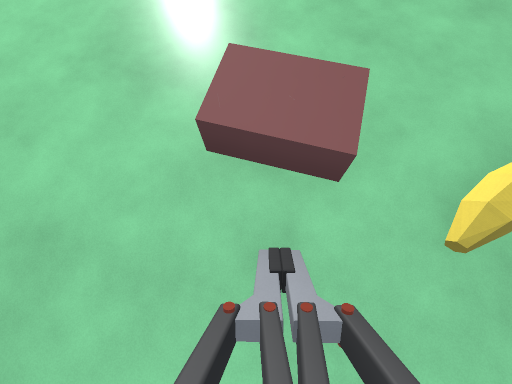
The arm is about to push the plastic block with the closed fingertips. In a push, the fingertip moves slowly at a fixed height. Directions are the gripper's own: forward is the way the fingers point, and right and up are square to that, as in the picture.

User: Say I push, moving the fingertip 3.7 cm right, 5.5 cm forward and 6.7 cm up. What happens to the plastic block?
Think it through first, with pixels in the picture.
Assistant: The push goes from (279, 257) to (330, 127).
In the picture, it goes mostly up.
The center of mass is at (283, 112). Projected to the push's height, it's at (282, 124).
The push's line passes right of the center of mass.
Pushing up, right of the center of mass, turns it counterclockwise.
Answer: It slides, and turns counterclockwise by about 40° (seen from above).

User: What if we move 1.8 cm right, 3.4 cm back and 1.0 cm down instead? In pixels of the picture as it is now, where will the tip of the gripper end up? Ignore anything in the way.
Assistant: (324, 320)

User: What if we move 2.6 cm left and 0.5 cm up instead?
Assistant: (232, 249)
